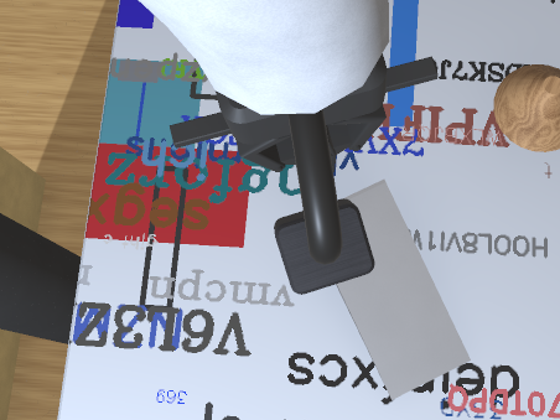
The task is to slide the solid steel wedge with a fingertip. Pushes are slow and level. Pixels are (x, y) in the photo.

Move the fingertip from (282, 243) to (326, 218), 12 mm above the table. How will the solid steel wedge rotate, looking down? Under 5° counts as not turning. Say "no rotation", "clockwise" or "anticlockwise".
clockwise
